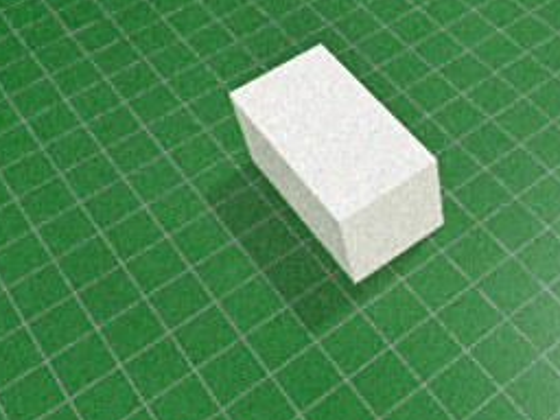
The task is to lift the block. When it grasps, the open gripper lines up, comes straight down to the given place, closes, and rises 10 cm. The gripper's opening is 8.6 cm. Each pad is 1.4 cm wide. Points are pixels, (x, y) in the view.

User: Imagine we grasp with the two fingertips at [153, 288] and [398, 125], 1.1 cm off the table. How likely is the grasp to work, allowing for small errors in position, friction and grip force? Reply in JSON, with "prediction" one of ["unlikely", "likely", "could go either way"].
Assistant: {"prediction": "likely"}
